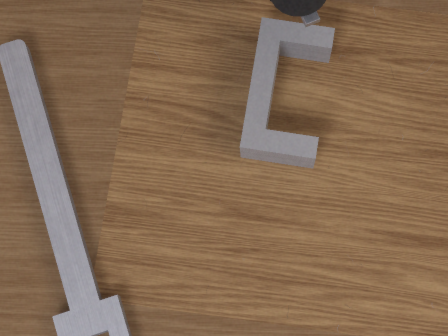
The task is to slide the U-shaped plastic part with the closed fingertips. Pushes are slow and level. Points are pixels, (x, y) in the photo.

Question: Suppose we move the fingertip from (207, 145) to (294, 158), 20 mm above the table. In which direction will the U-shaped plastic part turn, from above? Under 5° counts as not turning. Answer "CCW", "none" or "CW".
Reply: CCW
